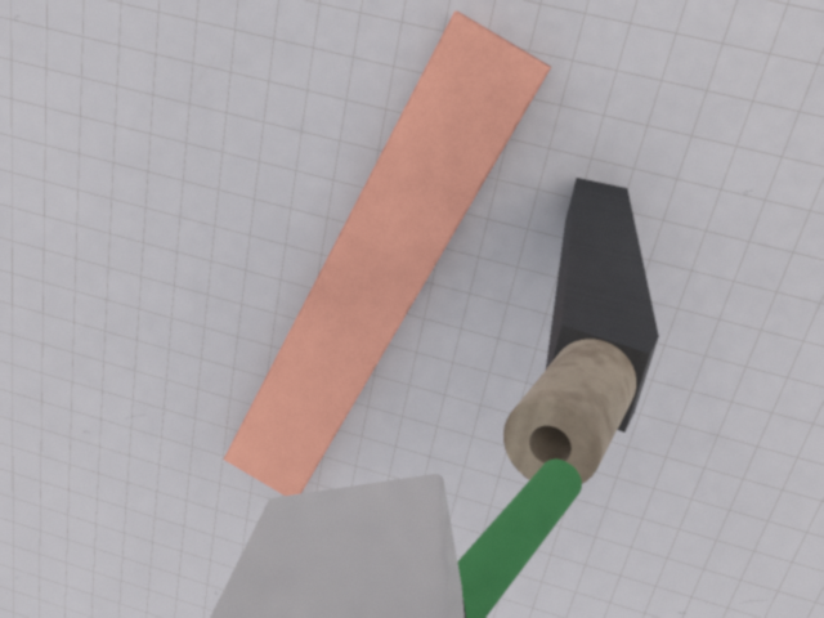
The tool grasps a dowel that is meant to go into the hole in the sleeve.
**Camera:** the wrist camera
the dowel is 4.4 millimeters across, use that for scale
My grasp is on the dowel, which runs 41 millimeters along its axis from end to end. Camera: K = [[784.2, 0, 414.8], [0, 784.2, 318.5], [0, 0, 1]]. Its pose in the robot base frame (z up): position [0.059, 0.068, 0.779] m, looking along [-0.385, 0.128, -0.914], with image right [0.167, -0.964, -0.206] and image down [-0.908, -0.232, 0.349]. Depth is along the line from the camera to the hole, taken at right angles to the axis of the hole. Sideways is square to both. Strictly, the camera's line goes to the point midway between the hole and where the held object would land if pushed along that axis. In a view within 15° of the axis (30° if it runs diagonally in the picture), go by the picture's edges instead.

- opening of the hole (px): (550, 445)
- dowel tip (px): (560, 479)
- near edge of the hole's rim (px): (559, 429)
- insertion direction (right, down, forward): [0.42, -0.29, 0.86]
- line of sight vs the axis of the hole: 30 deg
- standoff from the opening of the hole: 7.5 mm
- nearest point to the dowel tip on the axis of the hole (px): (529, 477)
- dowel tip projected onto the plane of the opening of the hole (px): (579, 447)
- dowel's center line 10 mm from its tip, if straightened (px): (530, 532)
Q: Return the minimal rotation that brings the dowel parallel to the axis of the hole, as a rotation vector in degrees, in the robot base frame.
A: [6, 2, -1]
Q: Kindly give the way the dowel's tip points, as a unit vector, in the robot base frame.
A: [0.04, -0.33, -0.94]
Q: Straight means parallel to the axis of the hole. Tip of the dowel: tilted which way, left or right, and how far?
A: 5° to the right
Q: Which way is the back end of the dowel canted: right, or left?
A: It's canted left.
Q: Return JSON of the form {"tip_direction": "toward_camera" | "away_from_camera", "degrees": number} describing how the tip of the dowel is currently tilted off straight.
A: {"tip_direction": "toward_camera", "degrees": 4}
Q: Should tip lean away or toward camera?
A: away
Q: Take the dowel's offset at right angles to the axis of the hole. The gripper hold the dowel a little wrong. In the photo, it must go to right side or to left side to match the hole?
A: Left side
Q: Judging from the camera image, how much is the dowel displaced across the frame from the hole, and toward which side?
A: 2.7 mm toward the right
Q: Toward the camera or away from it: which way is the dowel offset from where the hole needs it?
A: Toward
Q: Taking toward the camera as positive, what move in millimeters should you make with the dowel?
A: -1.8 mm
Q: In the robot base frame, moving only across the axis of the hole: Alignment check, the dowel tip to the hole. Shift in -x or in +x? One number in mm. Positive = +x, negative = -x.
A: -1.1
